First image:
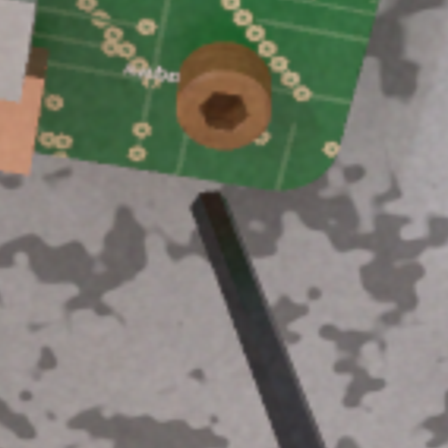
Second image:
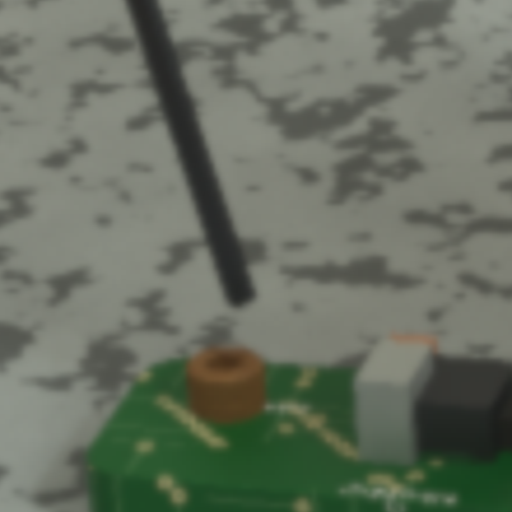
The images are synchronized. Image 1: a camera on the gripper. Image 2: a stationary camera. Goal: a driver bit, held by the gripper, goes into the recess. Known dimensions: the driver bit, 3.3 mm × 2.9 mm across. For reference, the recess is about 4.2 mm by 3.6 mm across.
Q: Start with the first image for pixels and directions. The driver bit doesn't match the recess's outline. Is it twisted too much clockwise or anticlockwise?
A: anticlockwise

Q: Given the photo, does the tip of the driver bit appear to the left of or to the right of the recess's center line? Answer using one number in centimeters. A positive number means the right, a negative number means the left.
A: -0.12

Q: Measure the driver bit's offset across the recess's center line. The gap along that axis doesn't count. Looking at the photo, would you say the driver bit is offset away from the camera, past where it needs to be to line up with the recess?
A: Yes

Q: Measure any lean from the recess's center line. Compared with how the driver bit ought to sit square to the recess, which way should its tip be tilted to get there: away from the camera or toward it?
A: Away from the camera

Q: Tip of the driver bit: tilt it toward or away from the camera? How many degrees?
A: Away, 3.0°

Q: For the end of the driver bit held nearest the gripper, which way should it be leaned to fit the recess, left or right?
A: left

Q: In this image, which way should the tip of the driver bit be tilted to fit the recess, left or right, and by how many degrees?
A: Right, 14.5 degrees
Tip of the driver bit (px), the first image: [208, 202]
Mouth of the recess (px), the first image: [224, 113]
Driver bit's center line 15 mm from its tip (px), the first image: [252, 318]
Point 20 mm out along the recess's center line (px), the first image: [221, 257]
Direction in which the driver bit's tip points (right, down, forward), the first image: [-0.34, -0.61, 0.71]
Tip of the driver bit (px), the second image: [242, 301]
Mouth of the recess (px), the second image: [224, 361]
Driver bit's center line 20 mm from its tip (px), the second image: [183, 125]
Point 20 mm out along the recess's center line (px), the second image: [212, 181]
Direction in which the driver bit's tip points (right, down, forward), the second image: [0.32, 0.92, 0.25]
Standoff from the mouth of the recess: 0.34 cm
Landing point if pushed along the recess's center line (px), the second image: [244, 331]
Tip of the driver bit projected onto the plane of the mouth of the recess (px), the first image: [208, 180]
